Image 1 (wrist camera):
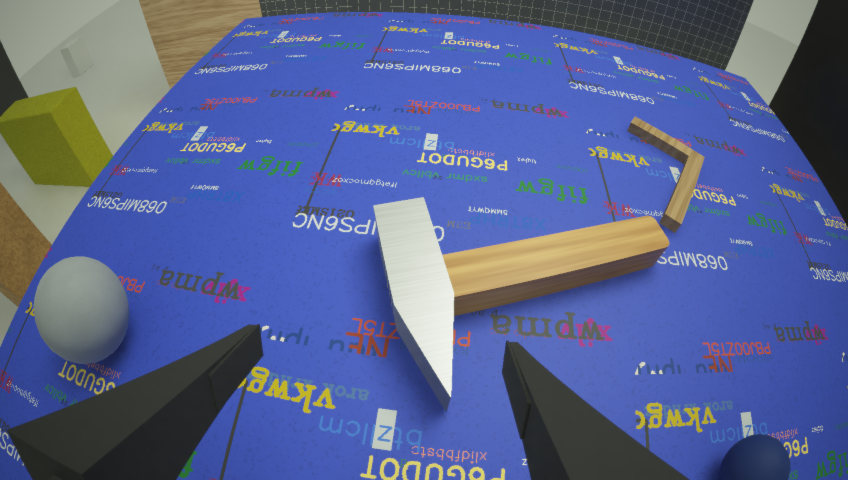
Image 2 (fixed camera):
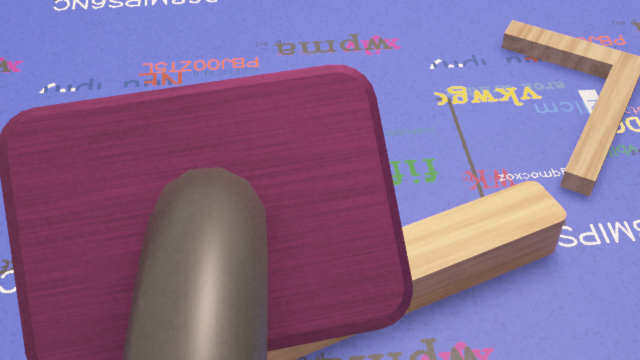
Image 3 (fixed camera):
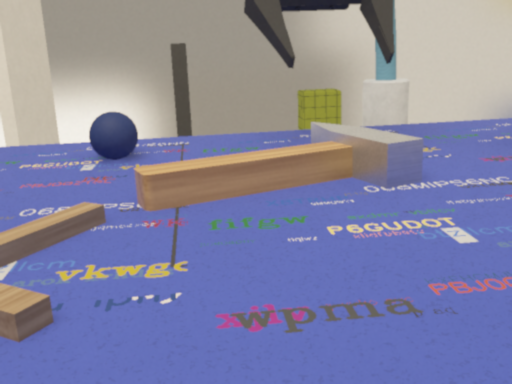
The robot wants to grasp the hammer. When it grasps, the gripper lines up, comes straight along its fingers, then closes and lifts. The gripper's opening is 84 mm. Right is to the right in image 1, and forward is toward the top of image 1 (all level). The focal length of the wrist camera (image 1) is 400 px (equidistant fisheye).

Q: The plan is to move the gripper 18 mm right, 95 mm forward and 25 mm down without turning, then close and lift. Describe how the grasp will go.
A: The fingers miss it, and close on air.

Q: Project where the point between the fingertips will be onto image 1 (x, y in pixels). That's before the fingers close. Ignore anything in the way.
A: [428, 197]
